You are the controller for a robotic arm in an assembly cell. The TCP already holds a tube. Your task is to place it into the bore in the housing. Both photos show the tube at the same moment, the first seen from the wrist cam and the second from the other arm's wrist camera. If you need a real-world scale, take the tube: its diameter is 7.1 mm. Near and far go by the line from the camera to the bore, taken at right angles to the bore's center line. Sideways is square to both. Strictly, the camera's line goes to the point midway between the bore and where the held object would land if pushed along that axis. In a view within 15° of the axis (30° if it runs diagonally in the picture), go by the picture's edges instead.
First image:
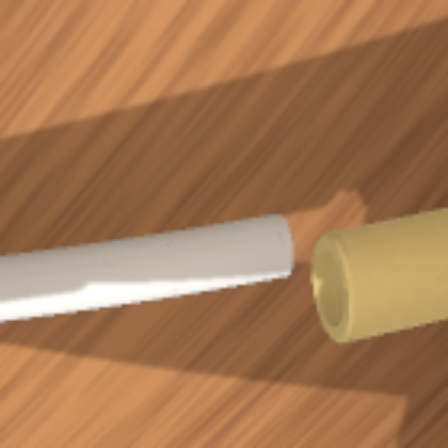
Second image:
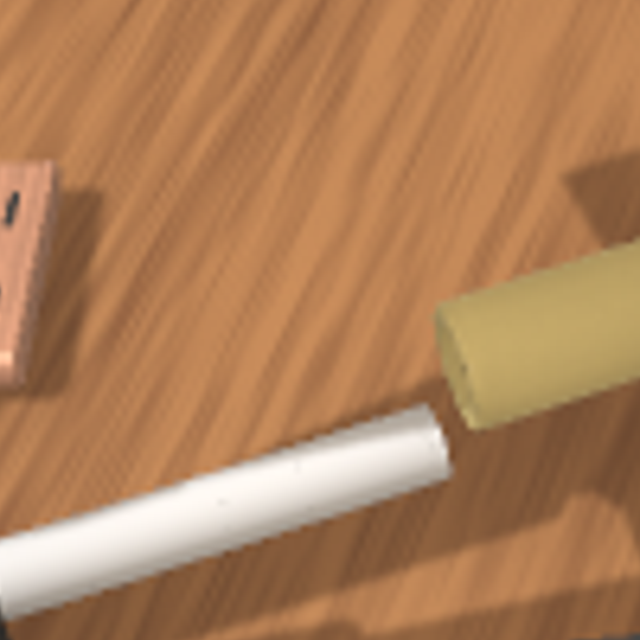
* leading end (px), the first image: x=282, y=244
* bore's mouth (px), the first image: x=329, y=288
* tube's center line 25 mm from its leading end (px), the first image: x=63, y=280
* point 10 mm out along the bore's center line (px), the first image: x=241, y=306
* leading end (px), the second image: x=437, y=441
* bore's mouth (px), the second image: x=454, y=368
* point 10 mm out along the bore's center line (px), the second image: x=349, y=402
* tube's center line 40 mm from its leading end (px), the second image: x=18, y=575
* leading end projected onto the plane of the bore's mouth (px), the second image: x=462, y=432
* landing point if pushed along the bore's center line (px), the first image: x=303, y=241
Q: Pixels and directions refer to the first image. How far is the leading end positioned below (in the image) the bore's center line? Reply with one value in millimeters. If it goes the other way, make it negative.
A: -6
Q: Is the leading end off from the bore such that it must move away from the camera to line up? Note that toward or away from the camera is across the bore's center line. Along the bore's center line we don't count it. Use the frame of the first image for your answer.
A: no
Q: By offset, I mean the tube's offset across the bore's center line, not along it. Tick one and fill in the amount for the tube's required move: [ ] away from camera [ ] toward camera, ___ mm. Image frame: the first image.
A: Toward camera, 7 mm
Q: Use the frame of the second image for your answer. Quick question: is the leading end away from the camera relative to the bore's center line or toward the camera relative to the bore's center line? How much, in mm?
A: away, 7 mm
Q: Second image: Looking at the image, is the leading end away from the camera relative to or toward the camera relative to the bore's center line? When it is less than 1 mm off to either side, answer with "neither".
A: away
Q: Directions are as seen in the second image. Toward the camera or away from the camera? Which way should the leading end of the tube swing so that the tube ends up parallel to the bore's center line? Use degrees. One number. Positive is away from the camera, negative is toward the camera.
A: 0
